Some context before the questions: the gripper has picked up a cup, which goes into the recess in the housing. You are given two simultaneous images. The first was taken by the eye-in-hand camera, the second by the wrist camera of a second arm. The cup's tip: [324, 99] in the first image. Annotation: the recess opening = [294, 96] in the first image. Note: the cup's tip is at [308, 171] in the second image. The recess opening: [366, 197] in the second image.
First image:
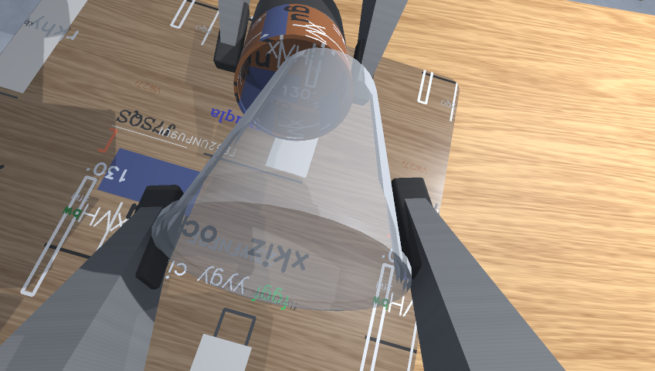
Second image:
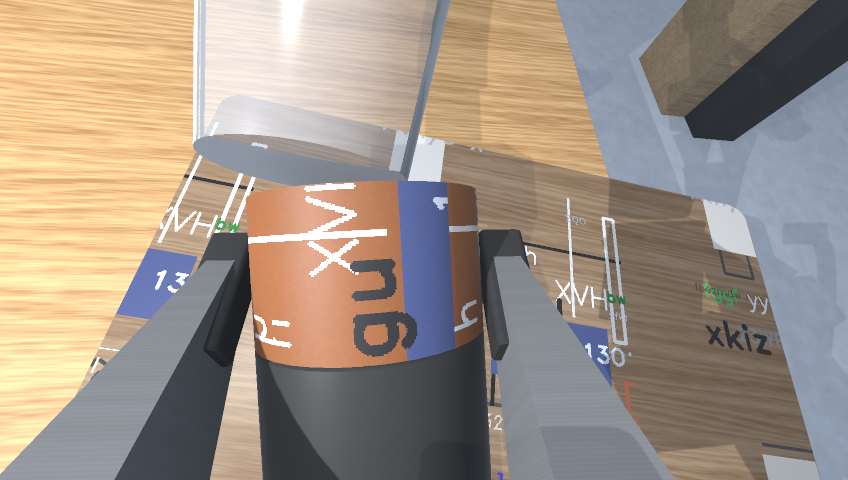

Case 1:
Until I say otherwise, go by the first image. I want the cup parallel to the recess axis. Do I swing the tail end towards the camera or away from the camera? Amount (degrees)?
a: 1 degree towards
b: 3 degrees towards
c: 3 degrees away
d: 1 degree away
b
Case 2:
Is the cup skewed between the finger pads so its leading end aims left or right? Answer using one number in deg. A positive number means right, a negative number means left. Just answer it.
10
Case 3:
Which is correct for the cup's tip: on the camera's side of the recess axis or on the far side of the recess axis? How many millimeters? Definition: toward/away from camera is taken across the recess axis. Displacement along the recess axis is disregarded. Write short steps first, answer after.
The first image: leading end at [324, 99], recess at [294, 96]
The second image: leading end at [308, 171], recess at [366, 197]
Let g be the gap along the axis, d the offset away from the first image's camera, and s the offset to the right in the first image
s ≈ 12.2 mm
In the first image it looks 0.2 mm out along the axis: 0.54 g + 0.84 d - 0.07 s = 0.2
In the second image it looks 6.1 mm out along the axis: 0.99 g - 0.11 d + 0.01 s = 6.1
Solving: g = 5.8 mm, d = -2.5 mm
=> Camera's side, 2.5 mm
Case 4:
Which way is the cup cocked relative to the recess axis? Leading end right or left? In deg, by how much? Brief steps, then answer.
Leading end at [324, 99]
50 mm back along its center line: [300, 199]
If it were straight, that would be at [330, 197]
The difference has a component of 29.6 px left
At about 3.36 px/mm, that's 29.6 / 3.36 = 8.8 mm
Its tail end leans asin(8.8 / 50) = 10° that way, so its leading end points right
=> Right, 10 degrees
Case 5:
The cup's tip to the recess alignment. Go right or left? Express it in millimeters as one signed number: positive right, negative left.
-12.2
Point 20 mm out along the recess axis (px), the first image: [293, 126]
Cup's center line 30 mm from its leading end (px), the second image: [325, 38]
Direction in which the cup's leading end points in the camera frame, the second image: [-0.10, 0.99, -0.08]
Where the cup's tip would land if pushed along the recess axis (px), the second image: [310, 197]
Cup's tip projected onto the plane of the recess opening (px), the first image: [323, 91]
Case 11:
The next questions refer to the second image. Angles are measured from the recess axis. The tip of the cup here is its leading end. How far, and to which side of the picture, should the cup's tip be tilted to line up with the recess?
10° to the right
